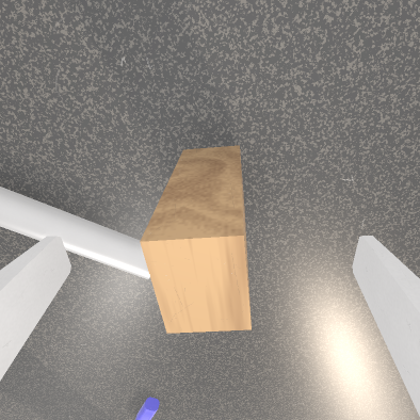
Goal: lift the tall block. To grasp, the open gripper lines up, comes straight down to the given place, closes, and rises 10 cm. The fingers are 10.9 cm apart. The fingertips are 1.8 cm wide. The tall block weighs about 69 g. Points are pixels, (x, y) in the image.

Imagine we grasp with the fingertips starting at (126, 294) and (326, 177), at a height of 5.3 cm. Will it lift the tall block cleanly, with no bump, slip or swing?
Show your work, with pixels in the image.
Way in: clear.
The fingers overlap it by 2.8 cm from their tips.
Width at the pads: 4.7 cm
Once gripped, the pads press on it head-on.
Weight: about 69 g
Center of mass: (210, 221), 0.4 cm horizontally from the middle of where it's gripped
The pads can hold that.
Answer: Yes.
